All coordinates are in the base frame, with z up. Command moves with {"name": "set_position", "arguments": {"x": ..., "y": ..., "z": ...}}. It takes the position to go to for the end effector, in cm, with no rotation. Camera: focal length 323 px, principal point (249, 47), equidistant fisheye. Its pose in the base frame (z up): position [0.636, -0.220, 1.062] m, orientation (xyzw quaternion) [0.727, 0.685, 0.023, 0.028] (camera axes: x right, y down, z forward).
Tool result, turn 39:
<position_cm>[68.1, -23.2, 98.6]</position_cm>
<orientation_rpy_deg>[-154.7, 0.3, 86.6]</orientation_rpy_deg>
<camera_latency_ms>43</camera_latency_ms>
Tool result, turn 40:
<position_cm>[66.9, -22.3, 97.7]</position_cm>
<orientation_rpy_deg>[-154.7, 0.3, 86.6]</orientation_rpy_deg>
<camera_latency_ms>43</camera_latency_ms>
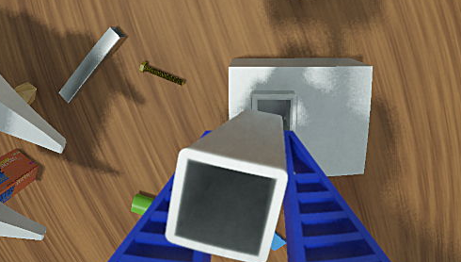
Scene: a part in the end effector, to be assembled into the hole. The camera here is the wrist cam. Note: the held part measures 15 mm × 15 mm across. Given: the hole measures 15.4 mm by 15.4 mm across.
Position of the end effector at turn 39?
[68.1, -23.2, 98.6]
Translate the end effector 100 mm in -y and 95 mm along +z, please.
{"name": "set_position", "arguments": {"x": 66.9, "y": -32.3, "z": 107.2}}
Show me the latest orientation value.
[-154.7, 0.3, 86.6]
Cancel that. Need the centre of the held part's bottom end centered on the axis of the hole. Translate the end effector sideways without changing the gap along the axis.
{"name": "set_position", "arguments": {"x": 67.1, "y": -21.6, "z": 97.7}}
